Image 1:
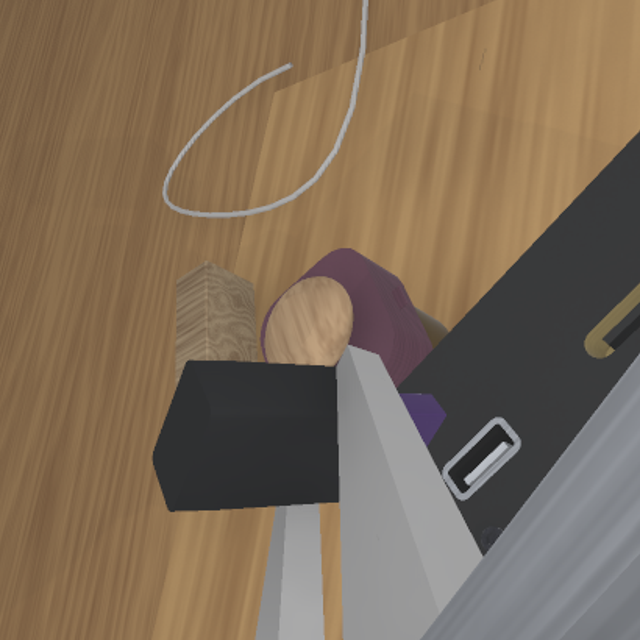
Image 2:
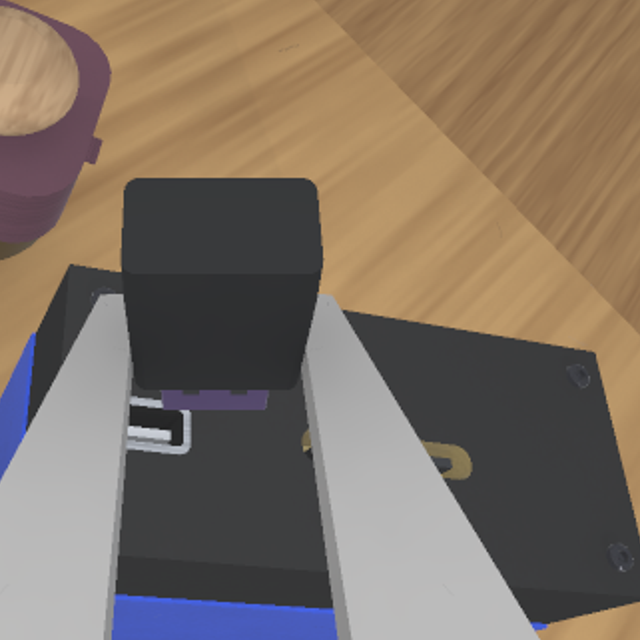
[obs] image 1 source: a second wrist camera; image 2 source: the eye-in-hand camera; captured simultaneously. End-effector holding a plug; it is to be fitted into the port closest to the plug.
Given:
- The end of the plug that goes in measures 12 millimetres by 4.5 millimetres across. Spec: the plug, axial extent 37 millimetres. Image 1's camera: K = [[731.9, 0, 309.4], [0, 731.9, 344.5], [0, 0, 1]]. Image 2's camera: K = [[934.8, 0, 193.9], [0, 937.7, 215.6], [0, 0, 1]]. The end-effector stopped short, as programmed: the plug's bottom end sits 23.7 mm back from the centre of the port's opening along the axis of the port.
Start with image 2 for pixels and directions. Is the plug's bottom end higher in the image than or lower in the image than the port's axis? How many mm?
Lower, 3.9 mm
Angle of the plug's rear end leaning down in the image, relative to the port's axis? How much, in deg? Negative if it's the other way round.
-1
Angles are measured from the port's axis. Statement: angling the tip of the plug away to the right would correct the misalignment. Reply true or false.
false
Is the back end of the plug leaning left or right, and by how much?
Left, 19°
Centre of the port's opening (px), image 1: (480, 458)
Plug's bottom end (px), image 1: (420, 435)
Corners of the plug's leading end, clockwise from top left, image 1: (431, 393), (448, 415), (409, 475), (395, 453)
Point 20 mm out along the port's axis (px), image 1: (412, 431)
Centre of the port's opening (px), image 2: (139, 423)
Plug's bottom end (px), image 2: (213, 392)
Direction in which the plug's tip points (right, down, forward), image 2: [0.00, 0.54, 0.84]
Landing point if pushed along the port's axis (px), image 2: (153, 453)
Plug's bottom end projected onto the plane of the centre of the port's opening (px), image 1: (502, 467)
